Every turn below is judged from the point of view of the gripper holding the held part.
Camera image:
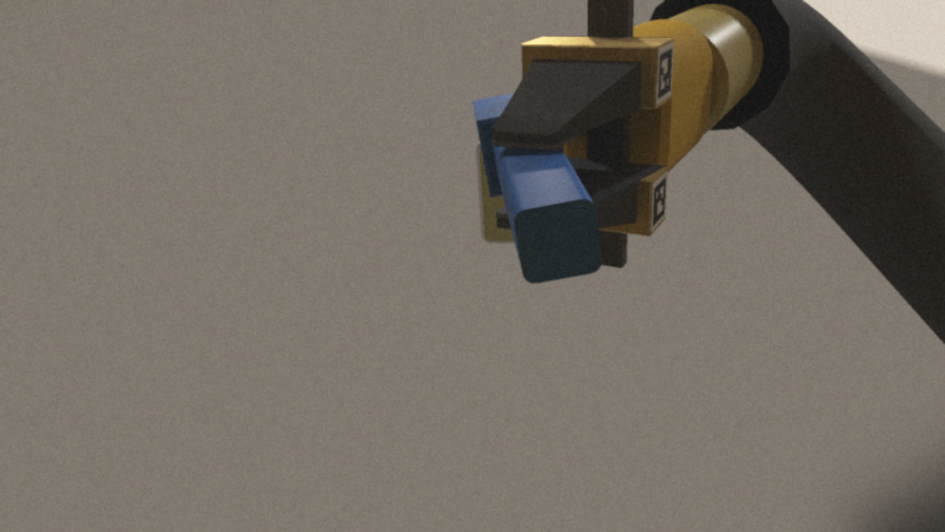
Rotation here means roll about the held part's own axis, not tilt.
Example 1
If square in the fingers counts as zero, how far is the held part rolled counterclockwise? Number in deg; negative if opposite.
-7

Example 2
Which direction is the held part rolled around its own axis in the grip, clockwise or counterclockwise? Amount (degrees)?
7° clockwise
